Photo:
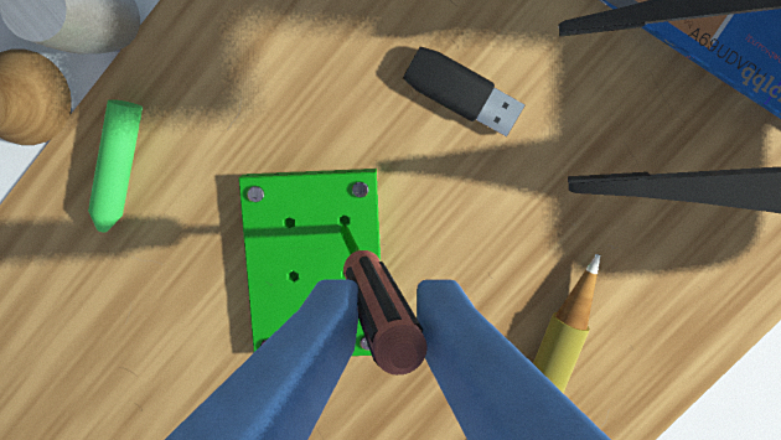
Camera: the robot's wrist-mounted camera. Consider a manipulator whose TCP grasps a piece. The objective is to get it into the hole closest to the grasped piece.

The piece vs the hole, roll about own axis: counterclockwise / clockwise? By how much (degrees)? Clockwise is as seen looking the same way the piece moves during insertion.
Unclear from this view: somewhere between 25° clockwise and 7° counterclockwise. I'd look again from closer, or from another side.

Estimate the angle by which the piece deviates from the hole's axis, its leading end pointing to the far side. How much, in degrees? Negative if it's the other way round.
+3

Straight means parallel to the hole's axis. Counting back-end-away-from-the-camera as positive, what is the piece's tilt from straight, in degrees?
-3 degrees

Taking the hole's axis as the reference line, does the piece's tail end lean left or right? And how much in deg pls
10° right

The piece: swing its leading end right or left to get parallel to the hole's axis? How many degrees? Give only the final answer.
10° right

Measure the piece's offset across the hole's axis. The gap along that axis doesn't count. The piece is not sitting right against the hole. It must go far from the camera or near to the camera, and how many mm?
Near to the camera, by 3 mm.

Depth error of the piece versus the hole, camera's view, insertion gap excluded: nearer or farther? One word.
farther

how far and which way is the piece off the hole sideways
1 mm right

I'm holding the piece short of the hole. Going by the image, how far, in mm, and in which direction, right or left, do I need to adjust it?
1 mm, left

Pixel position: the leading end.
(344, 229)

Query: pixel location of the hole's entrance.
(344, 220)

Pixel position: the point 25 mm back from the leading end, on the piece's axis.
(354, 250)

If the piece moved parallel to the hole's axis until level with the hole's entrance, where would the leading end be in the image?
(344, 228)

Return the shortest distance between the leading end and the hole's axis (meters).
0.003

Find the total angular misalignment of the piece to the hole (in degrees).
10
